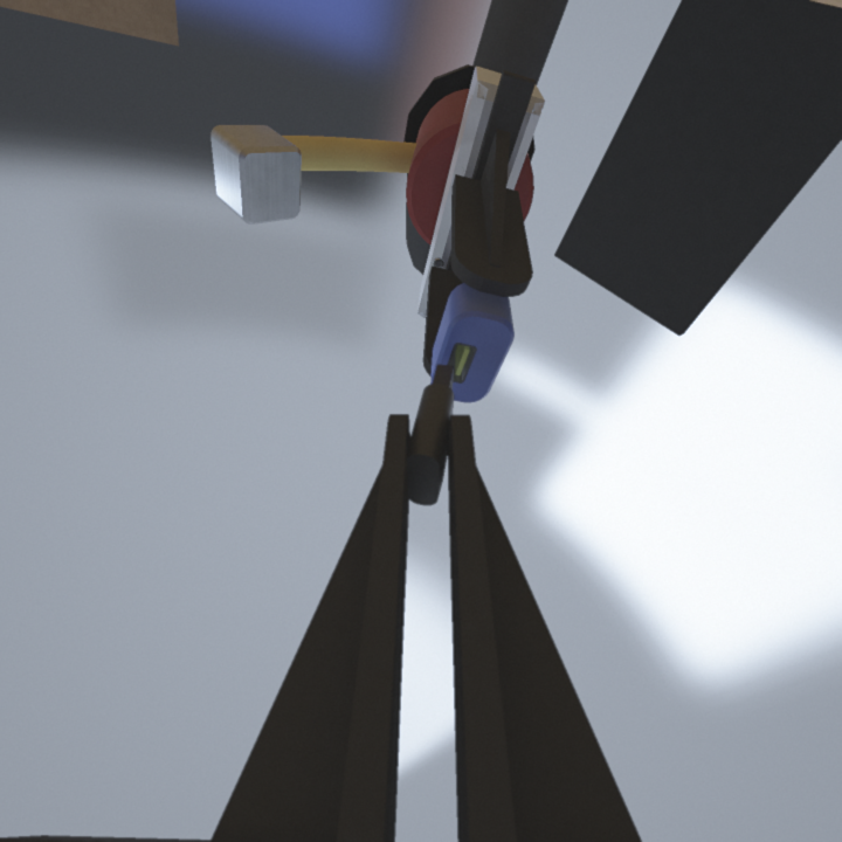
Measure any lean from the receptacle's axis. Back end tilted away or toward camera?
toward
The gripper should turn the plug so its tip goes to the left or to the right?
So the tip goes to the left.
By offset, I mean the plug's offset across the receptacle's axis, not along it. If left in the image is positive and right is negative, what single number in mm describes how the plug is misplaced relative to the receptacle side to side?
+4.0 mm
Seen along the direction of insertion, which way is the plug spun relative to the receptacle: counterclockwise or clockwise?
It's spun counterclockwise.
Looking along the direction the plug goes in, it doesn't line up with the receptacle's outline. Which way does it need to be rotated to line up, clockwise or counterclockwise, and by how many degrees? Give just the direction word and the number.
clockwise 13
